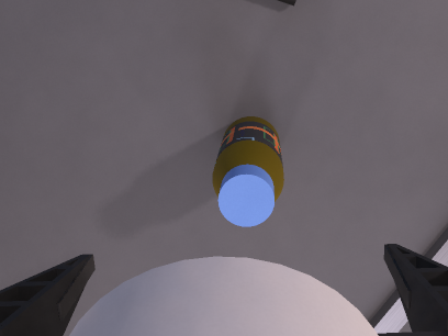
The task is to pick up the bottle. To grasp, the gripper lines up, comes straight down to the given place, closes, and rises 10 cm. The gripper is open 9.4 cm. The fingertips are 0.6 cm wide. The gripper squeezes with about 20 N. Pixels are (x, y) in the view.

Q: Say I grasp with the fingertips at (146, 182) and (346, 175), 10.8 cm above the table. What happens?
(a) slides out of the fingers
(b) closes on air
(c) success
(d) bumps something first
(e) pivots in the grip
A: b
